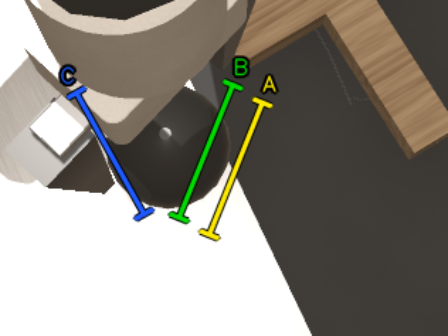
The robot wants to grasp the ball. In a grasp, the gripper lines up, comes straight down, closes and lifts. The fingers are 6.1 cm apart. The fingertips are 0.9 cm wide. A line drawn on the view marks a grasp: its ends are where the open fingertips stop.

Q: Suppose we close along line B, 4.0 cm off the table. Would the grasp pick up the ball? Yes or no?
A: No
